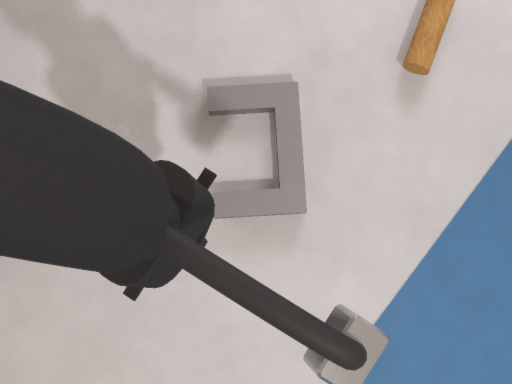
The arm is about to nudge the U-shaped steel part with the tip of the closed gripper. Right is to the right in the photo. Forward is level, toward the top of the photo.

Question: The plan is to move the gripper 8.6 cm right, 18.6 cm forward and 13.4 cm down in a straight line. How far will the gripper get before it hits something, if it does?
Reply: All the way
